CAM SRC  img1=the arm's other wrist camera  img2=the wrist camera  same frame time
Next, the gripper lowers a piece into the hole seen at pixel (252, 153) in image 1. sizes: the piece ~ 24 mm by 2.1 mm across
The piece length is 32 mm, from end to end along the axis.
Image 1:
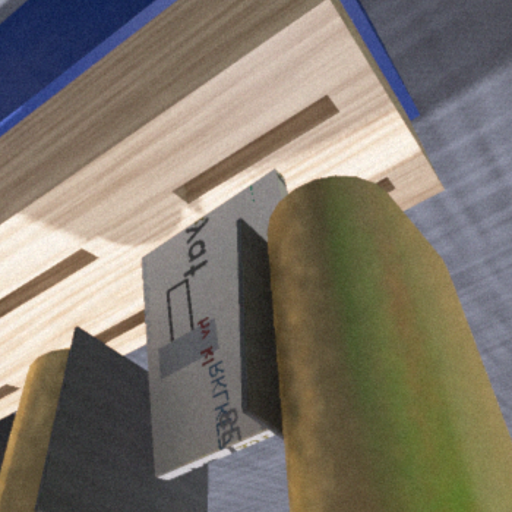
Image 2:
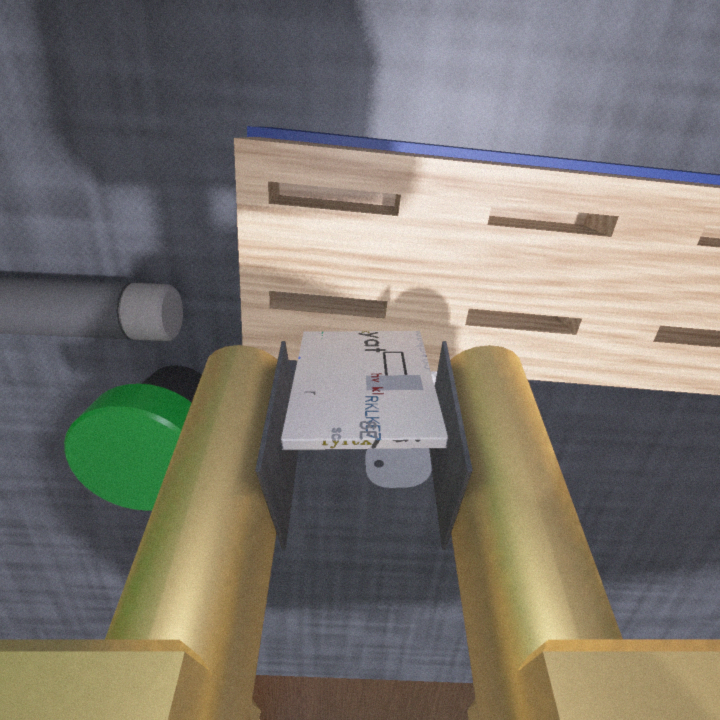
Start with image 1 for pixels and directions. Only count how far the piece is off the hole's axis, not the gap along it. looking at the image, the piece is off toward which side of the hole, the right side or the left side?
the left side

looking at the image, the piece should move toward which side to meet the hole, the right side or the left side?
the right side

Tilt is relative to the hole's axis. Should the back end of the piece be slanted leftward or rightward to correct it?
It should be slanted rightward.

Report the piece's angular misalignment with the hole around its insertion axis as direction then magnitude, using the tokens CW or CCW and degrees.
CCW 5

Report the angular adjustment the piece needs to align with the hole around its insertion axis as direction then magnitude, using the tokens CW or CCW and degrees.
CW 5

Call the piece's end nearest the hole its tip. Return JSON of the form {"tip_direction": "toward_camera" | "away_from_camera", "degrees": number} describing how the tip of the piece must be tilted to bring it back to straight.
{"tip_direction": "toward_camera", "degrees": 3}

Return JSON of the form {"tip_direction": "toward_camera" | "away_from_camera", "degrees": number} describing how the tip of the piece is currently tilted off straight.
{"tip_direction": "away_from_camera", "degrees": 3}

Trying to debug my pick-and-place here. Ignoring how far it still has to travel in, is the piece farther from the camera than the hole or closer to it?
Farther

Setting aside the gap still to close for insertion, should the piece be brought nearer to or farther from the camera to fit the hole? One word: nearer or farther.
nearer
